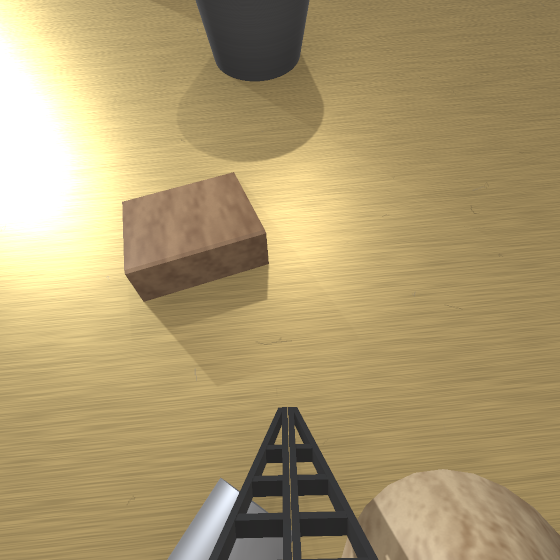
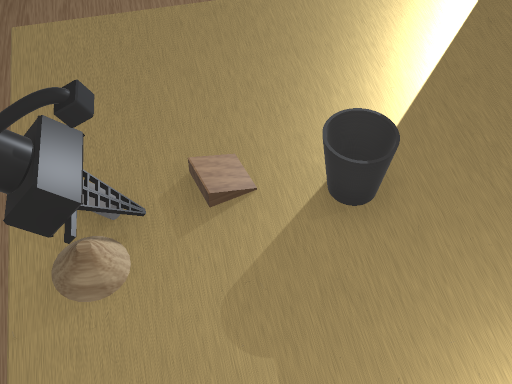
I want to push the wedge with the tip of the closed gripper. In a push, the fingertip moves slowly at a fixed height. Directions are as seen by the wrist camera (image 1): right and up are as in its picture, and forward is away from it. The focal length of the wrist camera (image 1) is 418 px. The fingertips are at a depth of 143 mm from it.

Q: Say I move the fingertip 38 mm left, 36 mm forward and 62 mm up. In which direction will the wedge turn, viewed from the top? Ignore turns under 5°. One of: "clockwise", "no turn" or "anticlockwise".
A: no turn

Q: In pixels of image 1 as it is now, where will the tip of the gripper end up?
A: (198, 242)

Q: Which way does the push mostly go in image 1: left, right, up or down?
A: up
